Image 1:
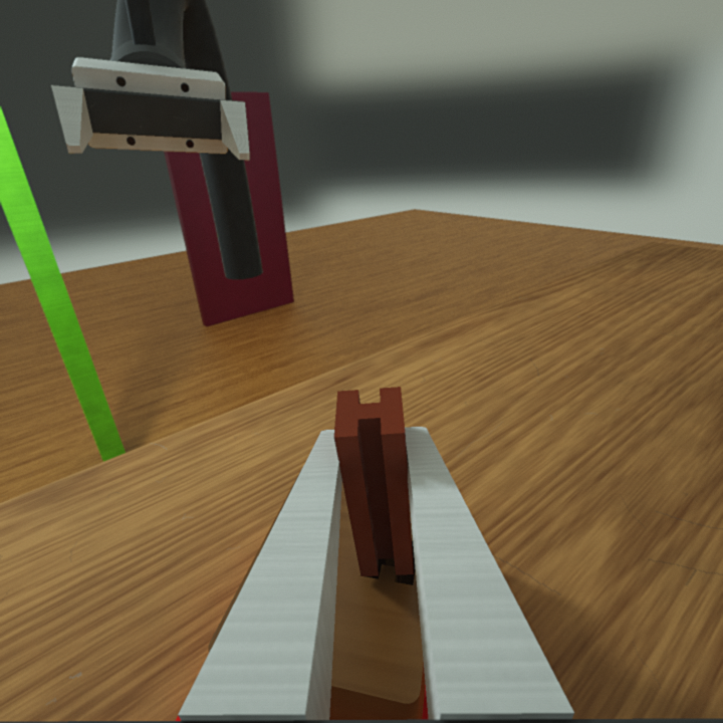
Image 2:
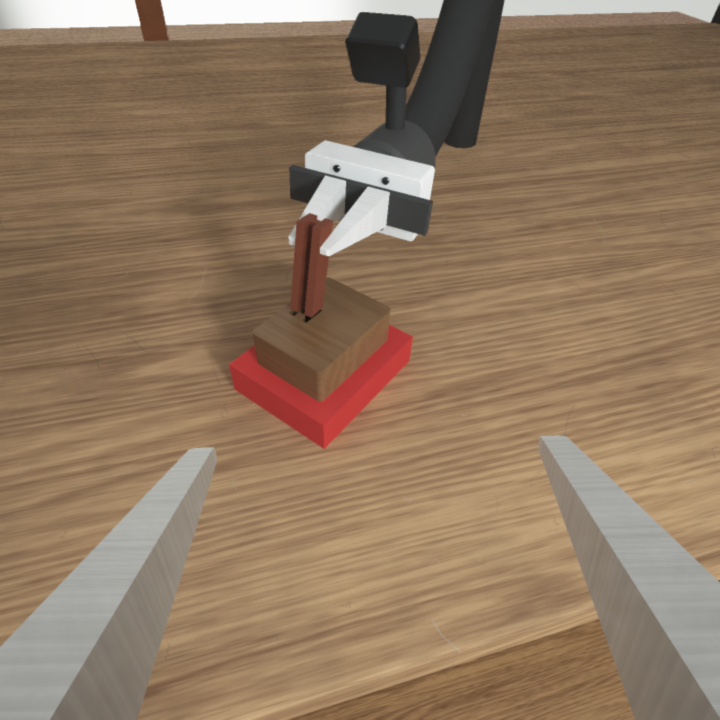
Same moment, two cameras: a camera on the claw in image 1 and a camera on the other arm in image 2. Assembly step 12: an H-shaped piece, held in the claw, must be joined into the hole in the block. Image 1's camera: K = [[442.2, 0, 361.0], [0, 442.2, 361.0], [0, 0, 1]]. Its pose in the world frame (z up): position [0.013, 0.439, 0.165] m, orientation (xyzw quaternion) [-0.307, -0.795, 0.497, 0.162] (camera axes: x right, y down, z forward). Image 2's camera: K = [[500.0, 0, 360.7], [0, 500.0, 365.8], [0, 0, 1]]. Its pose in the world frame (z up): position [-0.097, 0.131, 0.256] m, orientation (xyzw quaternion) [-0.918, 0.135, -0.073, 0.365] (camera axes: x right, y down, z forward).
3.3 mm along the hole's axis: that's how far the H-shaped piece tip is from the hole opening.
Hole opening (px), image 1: (390, 558)
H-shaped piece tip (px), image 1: (386, 550)
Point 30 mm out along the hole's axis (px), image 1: (389, 482)
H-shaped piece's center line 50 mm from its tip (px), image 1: (372, 433)
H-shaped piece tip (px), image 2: (306, 308)
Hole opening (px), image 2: (305, 311)
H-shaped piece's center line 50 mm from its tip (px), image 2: (313, 233)
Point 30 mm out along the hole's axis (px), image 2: (302, 272)
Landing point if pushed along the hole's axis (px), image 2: (307, 312)
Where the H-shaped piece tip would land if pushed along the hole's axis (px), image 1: (386, 558)
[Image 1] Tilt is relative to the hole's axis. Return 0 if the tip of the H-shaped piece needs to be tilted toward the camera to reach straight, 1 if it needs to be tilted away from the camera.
0
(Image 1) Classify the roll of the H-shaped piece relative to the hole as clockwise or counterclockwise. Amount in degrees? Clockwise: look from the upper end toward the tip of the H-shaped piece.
Counterclockwise, 12.3 degrees
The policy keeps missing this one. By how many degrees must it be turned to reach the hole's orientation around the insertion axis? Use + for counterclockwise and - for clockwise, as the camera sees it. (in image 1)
-12.3°
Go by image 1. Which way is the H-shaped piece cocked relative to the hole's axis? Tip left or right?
Right
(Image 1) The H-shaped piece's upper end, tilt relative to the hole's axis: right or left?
Left
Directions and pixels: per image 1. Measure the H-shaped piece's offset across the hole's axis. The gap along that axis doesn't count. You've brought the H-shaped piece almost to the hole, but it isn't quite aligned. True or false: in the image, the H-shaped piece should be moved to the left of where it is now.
False
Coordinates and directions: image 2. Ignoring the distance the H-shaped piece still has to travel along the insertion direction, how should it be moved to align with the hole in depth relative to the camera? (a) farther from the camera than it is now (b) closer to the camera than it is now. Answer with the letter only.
a
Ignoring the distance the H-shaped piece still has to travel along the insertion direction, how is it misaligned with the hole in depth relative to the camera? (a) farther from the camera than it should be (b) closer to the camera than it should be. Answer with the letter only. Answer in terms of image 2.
b
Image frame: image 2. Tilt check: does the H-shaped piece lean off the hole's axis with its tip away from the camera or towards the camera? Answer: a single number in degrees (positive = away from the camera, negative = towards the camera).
-6.7
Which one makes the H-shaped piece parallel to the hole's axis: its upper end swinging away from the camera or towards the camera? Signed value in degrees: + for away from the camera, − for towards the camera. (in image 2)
-6.7
